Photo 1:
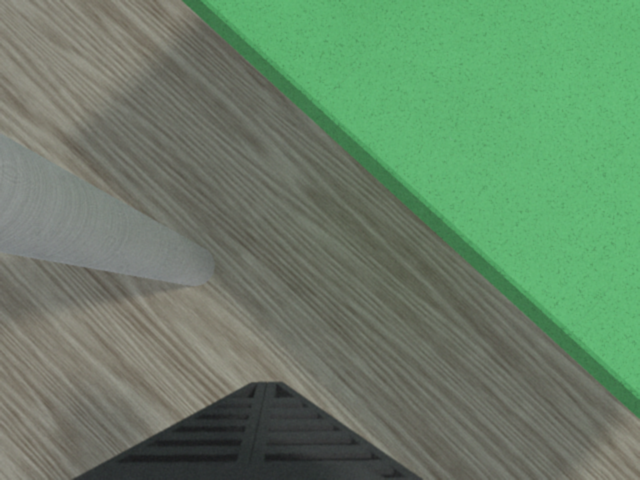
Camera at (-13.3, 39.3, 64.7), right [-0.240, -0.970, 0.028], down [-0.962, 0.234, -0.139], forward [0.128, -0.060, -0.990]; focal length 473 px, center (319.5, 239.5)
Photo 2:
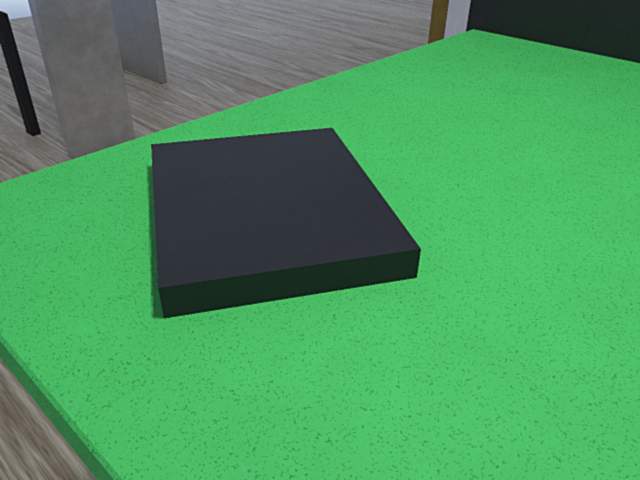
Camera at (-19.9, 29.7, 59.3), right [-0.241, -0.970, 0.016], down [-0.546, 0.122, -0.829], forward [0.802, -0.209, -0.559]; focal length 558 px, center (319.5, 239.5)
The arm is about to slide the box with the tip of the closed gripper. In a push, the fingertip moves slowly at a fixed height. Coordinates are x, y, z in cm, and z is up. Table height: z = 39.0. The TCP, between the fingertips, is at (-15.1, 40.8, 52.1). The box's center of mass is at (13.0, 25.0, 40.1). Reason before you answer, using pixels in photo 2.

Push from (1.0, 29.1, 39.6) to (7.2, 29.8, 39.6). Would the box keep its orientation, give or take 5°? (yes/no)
Center of mass: (266, 202)
Path: (225, 336) to (201, 265)
Looking along the push, its line passes 5.5 cm left of the center of mass.
Pushing on the left turns it clockwise.
Answer: no
